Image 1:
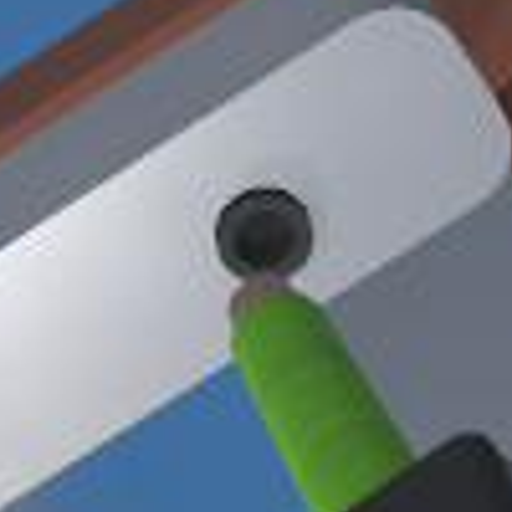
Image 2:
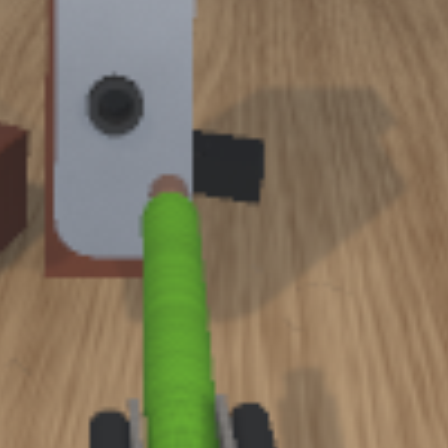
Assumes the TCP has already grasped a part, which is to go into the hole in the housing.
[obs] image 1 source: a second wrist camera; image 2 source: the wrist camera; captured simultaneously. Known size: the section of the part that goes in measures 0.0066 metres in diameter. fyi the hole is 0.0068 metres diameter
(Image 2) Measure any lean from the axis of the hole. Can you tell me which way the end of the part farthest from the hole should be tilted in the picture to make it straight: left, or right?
Right
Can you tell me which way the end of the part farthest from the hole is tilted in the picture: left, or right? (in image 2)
Left
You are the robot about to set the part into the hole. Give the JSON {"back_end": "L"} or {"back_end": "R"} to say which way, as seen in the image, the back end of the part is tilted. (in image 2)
{"back_end": "L"}
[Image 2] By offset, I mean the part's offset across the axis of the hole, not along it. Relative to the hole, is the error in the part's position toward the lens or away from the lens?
Away from the lens
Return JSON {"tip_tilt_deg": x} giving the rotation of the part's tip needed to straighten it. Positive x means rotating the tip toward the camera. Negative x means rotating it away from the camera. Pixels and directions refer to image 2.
{"tip_tilt_deg": -7}
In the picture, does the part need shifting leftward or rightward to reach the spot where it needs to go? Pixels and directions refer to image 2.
It needs shifting leftward.
